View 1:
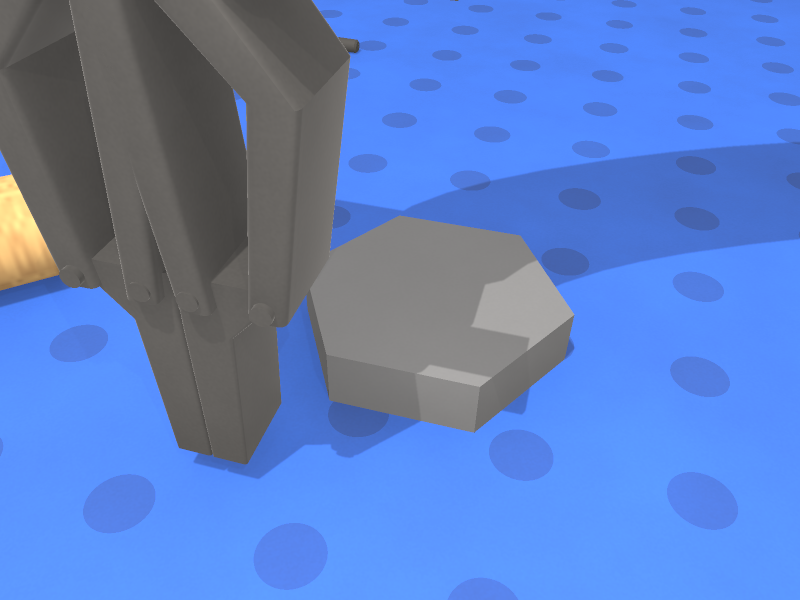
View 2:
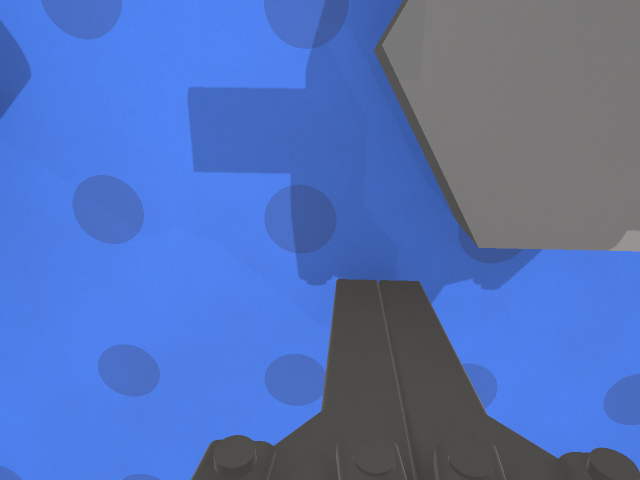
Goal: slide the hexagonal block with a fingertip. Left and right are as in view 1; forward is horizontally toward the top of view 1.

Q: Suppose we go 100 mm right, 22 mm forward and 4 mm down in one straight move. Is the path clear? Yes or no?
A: No
